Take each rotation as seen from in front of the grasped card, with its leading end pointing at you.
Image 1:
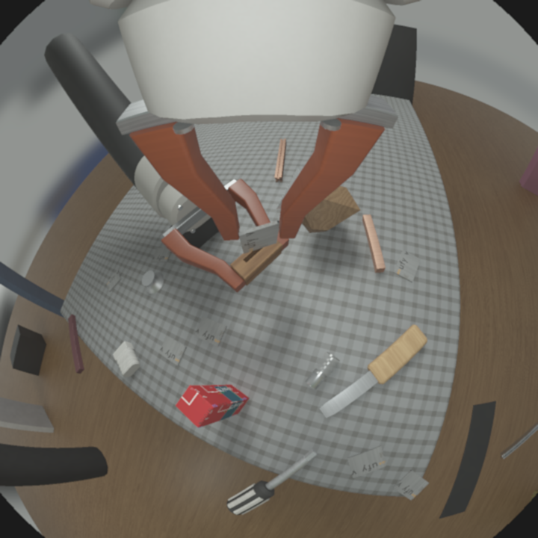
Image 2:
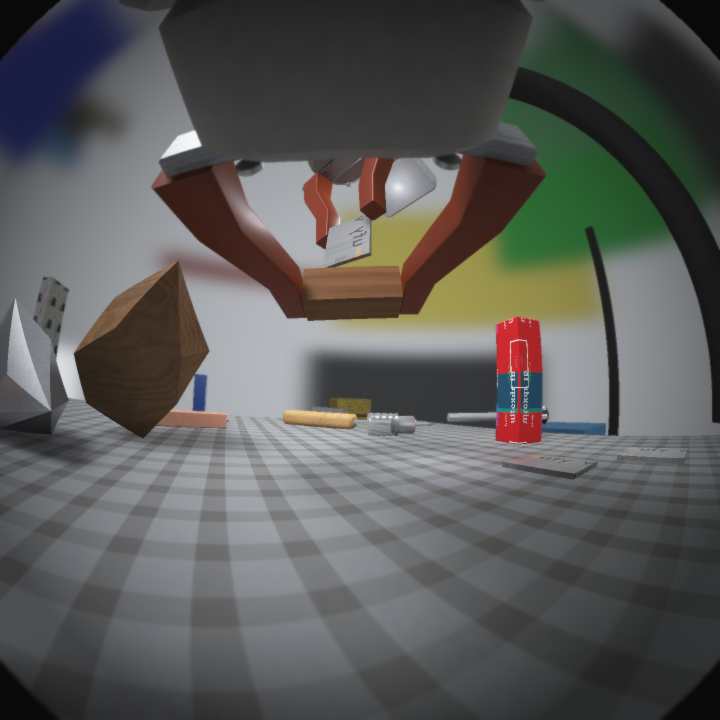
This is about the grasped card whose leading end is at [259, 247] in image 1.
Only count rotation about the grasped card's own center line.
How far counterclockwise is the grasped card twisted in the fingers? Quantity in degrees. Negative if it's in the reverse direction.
-17

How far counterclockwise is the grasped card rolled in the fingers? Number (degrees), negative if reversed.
-17
